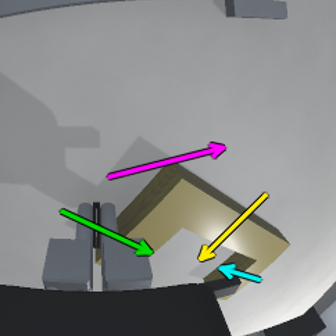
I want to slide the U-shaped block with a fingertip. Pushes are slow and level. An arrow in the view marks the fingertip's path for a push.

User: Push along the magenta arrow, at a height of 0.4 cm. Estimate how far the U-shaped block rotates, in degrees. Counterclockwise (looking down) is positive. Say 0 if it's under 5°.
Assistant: -22

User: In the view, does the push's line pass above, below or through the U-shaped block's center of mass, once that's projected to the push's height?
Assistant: Above it

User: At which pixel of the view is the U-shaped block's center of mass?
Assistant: (217, 240)

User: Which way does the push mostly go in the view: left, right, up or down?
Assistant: right

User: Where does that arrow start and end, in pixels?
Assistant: From (109, 176) to (223, 147)
